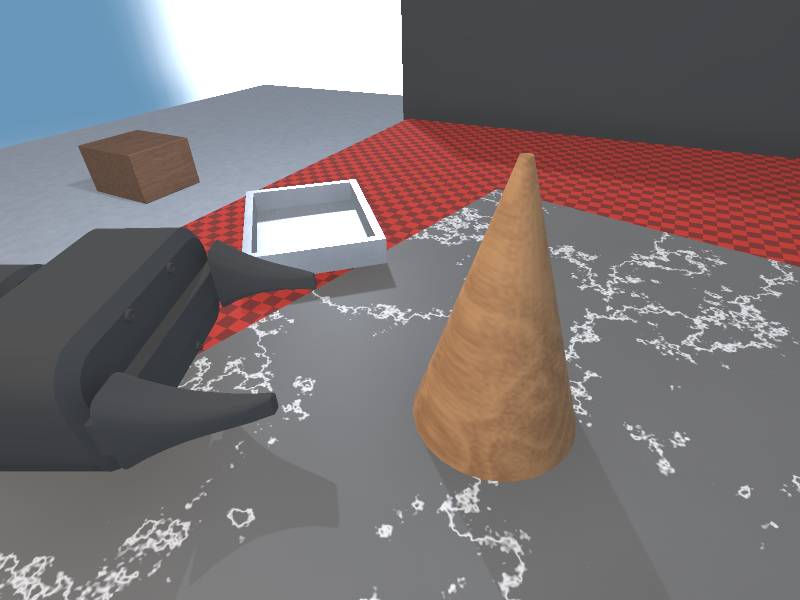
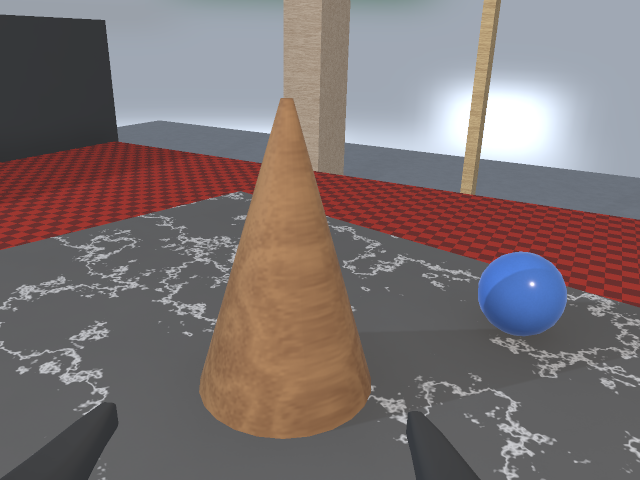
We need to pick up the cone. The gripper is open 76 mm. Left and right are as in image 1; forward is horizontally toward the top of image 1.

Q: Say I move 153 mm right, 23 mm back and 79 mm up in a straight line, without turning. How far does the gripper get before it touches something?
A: About 147 mm
